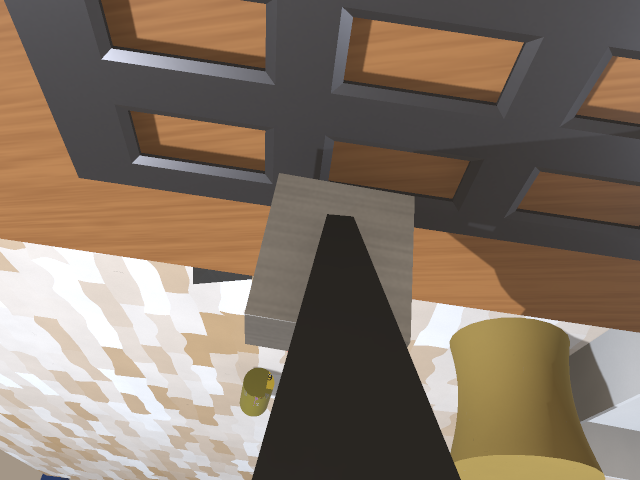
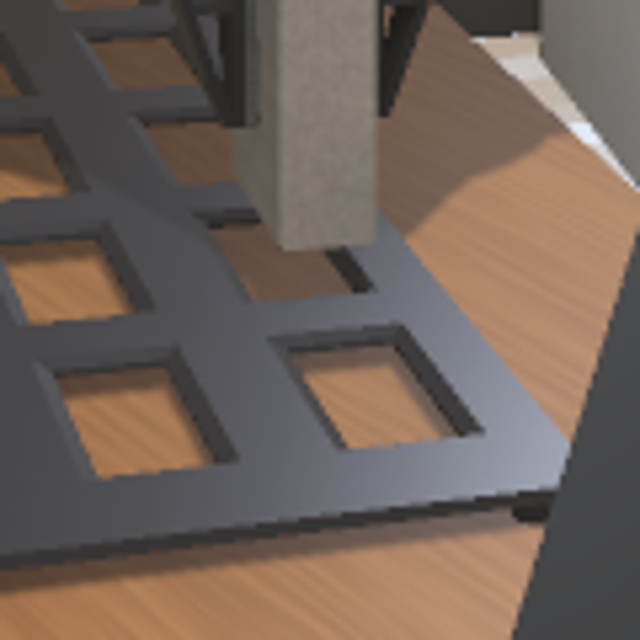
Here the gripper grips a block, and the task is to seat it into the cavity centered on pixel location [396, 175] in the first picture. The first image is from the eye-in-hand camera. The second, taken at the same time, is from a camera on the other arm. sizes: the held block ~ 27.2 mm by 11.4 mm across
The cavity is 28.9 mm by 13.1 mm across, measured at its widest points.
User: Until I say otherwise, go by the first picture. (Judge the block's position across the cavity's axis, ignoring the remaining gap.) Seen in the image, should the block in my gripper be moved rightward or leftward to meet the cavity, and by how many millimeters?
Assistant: Rightward, 10.8 mm
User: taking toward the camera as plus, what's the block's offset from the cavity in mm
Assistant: +1.0 mm
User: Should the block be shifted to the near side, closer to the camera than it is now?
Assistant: No
